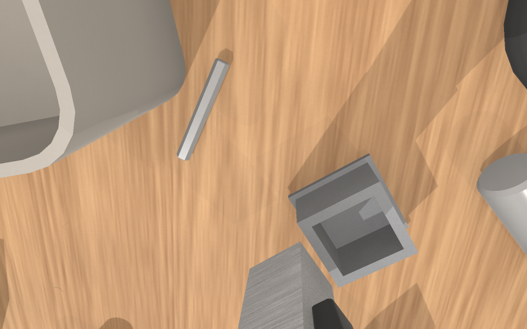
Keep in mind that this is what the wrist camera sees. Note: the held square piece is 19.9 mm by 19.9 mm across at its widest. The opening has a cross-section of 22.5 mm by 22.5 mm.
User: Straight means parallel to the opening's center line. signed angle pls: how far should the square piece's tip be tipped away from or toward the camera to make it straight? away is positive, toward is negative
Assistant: -2°
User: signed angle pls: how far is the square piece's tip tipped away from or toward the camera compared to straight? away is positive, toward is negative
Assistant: +2°
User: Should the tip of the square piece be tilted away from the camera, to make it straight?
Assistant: No
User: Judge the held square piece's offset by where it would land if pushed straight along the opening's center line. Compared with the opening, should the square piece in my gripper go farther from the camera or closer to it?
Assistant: It should go closer to the camera.
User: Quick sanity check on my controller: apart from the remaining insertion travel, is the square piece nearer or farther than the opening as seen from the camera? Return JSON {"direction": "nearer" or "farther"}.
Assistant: {"direction": "farther"}
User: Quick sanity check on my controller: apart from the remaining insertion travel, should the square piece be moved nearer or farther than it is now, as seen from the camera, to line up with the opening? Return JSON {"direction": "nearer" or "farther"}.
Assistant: {"direction": "nearer"}
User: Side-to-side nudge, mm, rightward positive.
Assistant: 24 mm
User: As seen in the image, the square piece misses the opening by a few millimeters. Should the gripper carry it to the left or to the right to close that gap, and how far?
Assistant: To the right, 24 mm
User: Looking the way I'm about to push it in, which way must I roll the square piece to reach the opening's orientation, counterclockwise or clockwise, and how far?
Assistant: Clockwise, 3°.
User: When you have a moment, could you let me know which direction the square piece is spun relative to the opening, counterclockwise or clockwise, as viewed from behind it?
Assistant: Counterclockwise
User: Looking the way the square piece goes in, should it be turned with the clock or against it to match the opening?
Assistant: With it
